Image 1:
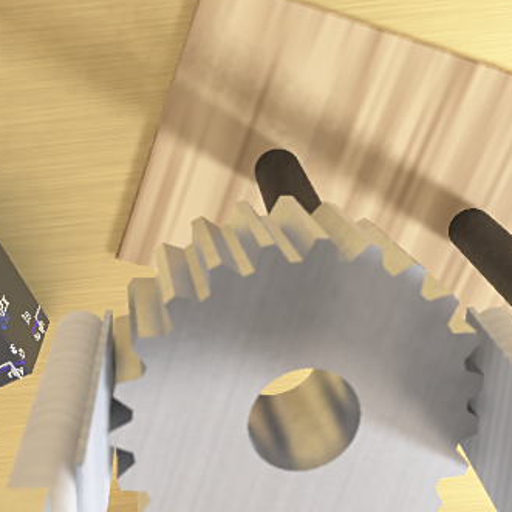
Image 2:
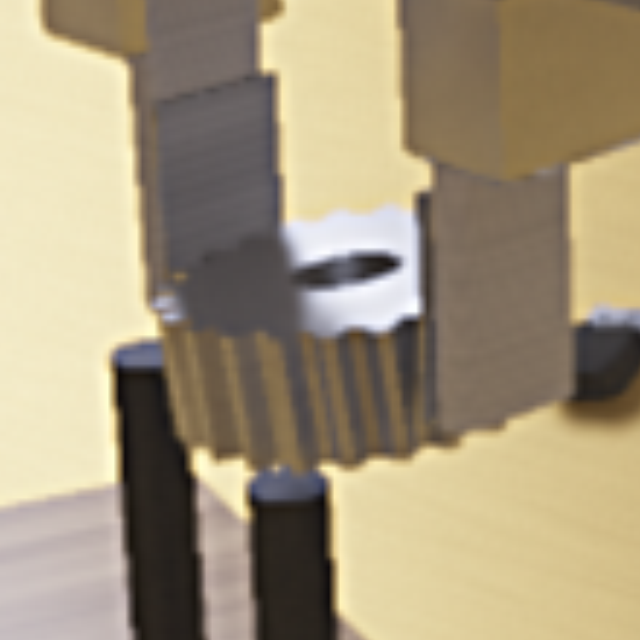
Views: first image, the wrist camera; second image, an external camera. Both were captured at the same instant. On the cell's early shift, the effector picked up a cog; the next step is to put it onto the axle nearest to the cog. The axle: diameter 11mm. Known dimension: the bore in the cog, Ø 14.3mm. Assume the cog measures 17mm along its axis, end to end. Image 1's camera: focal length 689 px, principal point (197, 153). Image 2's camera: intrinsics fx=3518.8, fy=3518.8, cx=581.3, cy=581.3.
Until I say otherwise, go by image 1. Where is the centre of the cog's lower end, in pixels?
(272, 351)
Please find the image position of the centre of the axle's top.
(324, 277)
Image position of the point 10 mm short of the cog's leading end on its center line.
(290, 389)
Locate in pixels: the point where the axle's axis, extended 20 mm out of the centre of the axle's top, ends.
(354, 345)
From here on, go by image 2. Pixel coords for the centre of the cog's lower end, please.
(368, 399)
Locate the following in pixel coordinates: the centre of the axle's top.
(288, 483)
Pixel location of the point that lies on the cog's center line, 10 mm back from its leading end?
(355, 323)
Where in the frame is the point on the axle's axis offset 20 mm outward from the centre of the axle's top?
(279, 334)
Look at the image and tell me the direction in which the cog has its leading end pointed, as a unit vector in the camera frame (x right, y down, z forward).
[0.13, 0.91, 0.40]
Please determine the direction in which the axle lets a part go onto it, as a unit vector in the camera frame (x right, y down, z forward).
[0.02, 0.90, 0.43]
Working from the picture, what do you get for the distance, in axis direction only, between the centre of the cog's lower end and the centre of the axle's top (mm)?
12.6
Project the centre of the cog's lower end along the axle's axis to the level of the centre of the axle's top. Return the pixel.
(372, 492)
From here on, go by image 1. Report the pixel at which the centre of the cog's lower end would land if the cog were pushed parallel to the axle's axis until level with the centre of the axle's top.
(262, 307)
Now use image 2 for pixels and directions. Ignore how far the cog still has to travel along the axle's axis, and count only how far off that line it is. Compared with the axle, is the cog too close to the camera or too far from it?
Too close
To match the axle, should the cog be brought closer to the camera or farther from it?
Farther
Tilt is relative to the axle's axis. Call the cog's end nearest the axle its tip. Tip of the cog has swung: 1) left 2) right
2
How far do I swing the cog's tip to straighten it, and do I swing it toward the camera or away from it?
2°, away from the camera
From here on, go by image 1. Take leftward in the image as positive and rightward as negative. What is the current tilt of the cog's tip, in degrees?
7°
